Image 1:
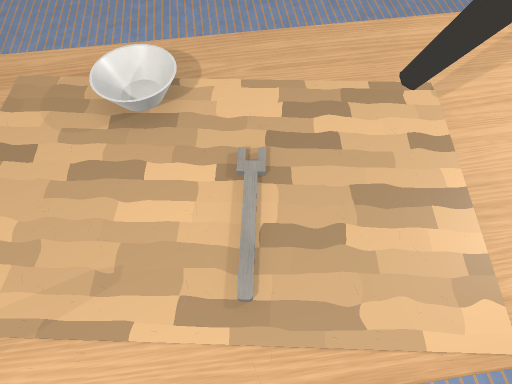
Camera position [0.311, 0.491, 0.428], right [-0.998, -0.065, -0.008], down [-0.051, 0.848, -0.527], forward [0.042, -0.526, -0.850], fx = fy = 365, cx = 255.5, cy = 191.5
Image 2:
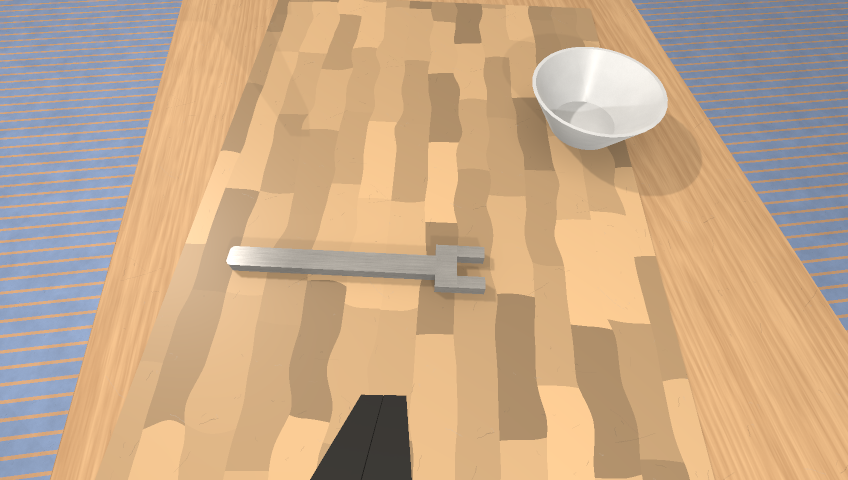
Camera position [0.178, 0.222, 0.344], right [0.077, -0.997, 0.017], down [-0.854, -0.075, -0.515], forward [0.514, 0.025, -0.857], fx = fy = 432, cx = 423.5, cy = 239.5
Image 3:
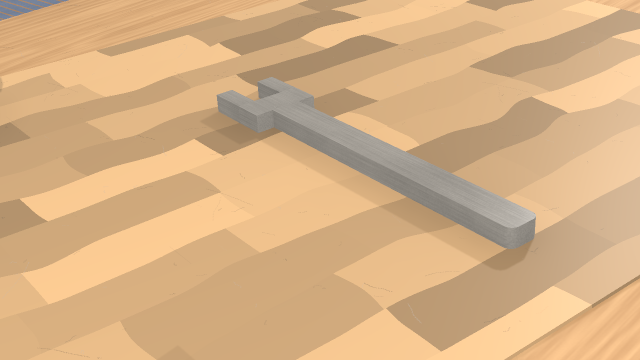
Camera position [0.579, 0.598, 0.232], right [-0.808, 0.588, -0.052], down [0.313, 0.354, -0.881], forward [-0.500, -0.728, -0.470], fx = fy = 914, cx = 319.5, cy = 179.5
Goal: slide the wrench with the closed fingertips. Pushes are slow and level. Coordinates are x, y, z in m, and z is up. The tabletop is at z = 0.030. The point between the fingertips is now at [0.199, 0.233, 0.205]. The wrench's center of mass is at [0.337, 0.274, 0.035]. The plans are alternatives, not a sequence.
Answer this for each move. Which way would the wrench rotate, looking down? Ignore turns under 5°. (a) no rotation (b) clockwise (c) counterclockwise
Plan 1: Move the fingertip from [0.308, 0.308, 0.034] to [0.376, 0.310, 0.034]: b
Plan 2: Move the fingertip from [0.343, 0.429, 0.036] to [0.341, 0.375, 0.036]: a
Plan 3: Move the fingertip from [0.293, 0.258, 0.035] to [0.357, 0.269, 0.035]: c
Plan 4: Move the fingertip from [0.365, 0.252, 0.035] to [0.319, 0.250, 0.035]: b
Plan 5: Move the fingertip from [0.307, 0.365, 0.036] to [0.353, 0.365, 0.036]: b
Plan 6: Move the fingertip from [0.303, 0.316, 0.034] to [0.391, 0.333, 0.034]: b
